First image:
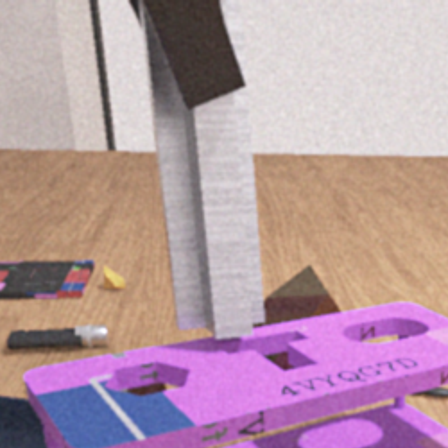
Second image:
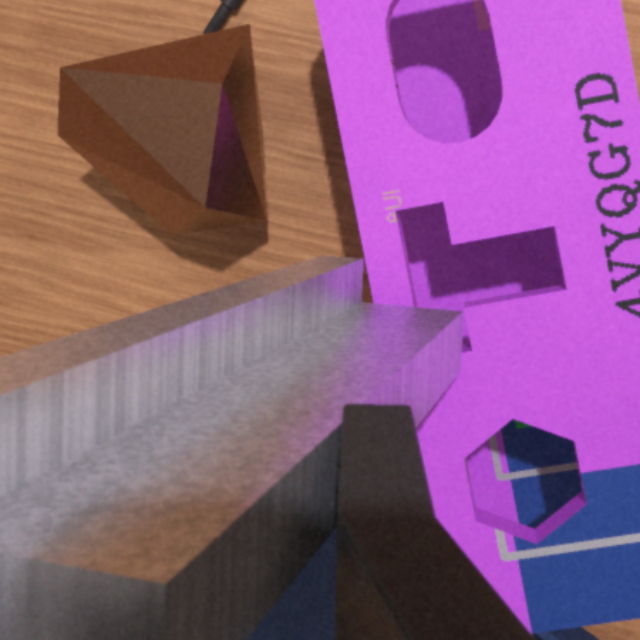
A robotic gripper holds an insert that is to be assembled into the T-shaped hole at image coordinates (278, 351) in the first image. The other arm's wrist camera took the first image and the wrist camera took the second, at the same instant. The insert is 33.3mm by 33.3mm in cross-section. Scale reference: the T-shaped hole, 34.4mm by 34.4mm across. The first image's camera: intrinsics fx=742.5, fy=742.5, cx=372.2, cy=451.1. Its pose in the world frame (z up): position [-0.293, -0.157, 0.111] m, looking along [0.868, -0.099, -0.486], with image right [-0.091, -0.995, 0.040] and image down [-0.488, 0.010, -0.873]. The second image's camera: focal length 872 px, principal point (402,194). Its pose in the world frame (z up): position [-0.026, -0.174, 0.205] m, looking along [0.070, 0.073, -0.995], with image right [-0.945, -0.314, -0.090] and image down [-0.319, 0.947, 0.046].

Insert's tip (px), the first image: (226,329)
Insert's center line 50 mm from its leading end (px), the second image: (309,392)

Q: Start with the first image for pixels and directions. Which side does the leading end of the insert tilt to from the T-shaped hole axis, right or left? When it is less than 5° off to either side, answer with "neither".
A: neither

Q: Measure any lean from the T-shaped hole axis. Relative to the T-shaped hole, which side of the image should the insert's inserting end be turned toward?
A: Left
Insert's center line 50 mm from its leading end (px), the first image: (213,189)
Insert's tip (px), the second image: (389,334)
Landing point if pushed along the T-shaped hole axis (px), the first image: (226,336)

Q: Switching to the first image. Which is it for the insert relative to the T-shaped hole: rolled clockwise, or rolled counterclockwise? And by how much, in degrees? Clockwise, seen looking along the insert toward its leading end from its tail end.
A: Clockwise, 13.4°
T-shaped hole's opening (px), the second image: (484,271)

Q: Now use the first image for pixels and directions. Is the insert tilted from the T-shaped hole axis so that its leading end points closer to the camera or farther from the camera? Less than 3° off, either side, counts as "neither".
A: Closer
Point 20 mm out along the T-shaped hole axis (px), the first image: (277,298)
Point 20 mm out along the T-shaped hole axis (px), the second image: (485,284)
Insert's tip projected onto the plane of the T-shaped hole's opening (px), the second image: (390,331)

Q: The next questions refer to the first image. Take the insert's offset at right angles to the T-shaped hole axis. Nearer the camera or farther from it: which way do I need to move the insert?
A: Nearer the camera.

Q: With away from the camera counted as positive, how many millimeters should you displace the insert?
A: -17.0 mm

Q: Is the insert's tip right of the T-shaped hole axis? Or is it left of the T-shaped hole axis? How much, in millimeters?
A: Left, 19.0 mm
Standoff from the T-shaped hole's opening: 2.9 mm

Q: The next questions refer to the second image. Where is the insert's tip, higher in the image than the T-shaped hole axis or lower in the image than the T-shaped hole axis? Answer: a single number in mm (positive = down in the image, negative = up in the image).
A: 14.0

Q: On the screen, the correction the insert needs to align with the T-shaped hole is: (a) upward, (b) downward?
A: (a) upward
